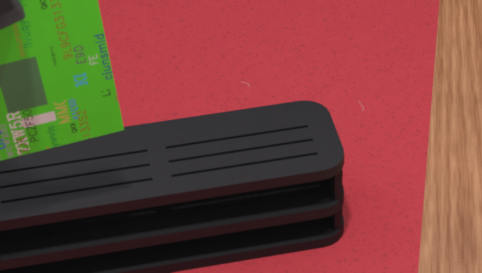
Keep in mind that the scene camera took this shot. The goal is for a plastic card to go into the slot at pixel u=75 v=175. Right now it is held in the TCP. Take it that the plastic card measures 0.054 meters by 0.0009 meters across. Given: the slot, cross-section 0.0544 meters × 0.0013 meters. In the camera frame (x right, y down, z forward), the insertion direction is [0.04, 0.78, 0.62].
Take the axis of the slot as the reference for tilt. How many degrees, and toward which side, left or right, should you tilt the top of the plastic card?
3 degrees, right
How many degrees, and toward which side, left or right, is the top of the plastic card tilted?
3 degrees, left
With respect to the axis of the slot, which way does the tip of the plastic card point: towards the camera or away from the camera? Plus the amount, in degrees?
away, 4°
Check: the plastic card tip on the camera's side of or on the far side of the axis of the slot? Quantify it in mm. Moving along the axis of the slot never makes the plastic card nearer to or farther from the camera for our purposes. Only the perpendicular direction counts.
camera's side, 18.4 mm
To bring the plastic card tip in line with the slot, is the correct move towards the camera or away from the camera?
away
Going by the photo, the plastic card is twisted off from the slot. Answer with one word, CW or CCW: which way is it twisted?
CCW
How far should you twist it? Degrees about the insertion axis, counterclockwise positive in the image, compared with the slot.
-5
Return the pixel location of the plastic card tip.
[45, 148]
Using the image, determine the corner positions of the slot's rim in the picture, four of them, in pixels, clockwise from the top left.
[3, 185], [146, 163], [147, 165], [3, 188]
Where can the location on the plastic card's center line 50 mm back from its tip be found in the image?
[14, 34]
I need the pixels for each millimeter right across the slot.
2.8
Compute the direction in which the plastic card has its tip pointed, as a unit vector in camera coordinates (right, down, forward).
[0.07, 0.72, 0.69]
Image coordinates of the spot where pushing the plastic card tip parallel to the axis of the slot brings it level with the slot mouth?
[58, 213]
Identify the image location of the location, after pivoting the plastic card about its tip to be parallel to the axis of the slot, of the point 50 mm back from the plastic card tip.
[21, 25]
